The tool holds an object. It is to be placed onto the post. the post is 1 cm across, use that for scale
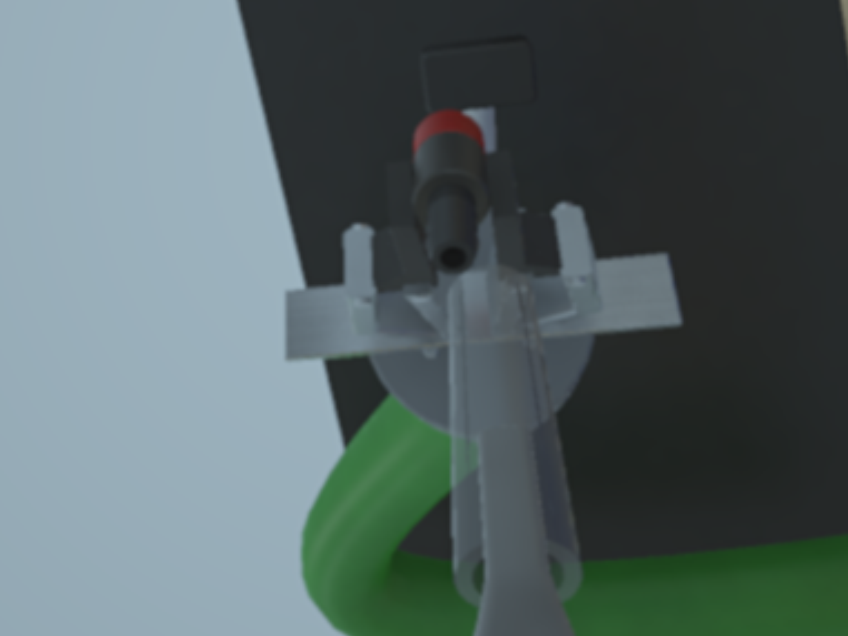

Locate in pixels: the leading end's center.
(490, 297)

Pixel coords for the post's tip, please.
(453, 258)

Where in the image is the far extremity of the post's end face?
(454, 275)

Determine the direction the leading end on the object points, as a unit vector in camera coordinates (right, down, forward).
[0.00, -0.46, 0.89]

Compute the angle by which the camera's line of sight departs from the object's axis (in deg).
39.8 degrees

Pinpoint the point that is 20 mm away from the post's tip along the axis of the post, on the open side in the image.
(455, 334)

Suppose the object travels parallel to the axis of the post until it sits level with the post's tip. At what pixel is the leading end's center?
(486, 257)

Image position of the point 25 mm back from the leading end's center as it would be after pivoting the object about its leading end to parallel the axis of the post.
(502, 415)

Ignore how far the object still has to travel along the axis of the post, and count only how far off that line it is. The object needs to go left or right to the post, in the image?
Left

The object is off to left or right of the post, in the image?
Right

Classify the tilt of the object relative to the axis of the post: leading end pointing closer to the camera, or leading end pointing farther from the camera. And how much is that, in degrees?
0.0 degrees
